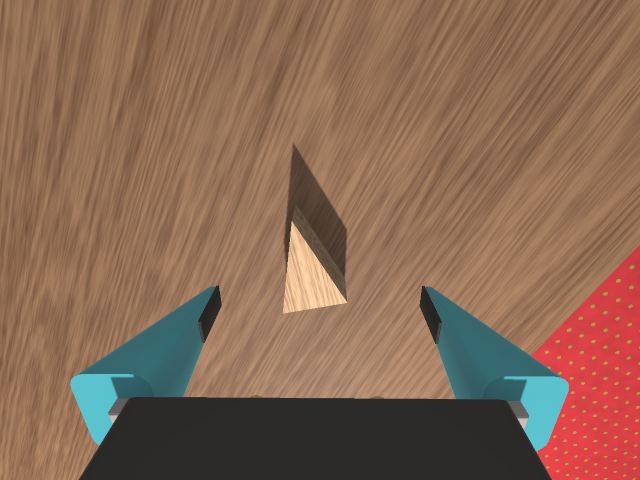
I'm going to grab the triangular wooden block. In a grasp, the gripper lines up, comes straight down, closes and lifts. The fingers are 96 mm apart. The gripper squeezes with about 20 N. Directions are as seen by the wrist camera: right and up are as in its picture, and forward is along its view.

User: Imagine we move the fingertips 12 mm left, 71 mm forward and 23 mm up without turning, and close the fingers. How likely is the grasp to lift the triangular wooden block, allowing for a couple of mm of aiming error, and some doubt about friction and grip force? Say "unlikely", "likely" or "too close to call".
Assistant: too close to call

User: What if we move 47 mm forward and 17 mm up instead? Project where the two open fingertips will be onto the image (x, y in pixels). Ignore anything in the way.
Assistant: (242, 256) and (398, 256)

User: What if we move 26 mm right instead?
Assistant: (273, 295) and (473, 295)

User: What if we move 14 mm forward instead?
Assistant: (228, 291) and (412, 291)

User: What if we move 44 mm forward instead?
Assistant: (241, 283) and (399, 284)

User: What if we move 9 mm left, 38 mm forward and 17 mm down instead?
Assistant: (222, 313) and (385, 314)

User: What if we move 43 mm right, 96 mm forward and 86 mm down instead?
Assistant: (313, 389) and (440, 390)

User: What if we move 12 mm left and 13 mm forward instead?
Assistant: (205, 291) and (390, 291)

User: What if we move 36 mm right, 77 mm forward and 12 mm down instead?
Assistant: (303, 294) and (440, 295)
